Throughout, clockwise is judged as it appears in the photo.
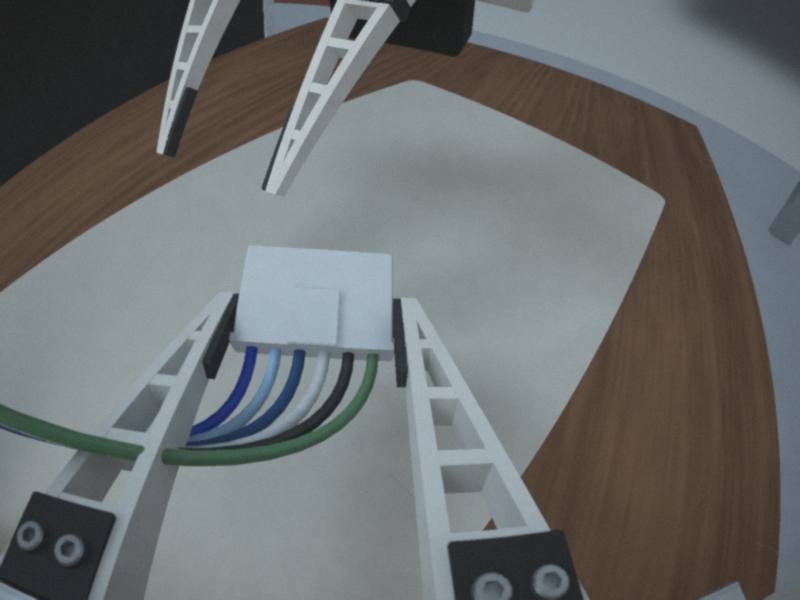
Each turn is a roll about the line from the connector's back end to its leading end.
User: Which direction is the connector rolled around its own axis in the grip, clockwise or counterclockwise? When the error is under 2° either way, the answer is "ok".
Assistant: Clockwise
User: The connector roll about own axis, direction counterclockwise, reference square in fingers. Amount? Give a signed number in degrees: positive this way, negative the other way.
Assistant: -4
